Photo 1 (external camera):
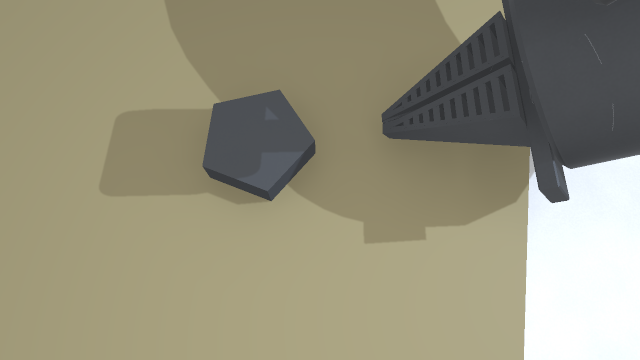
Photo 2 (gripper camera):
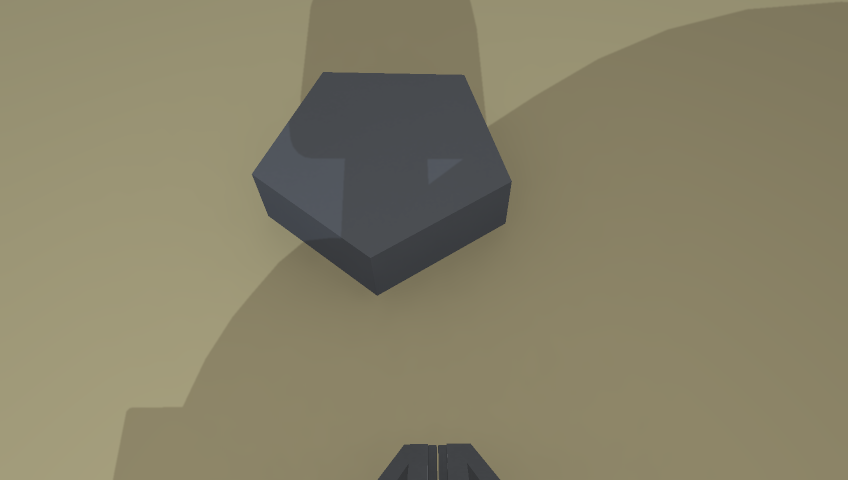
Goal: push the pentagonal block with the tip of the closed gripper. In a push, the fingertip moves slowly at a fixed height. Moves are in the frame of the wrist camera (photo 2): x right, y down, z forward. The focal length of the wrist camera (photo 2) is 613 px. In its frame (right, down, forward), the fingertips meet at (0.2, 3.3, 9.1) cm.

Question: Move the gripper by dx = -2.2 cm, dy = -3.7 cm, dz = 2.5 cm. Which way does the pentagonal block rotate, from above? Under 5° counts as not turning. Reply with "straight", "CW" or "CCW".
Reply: CW
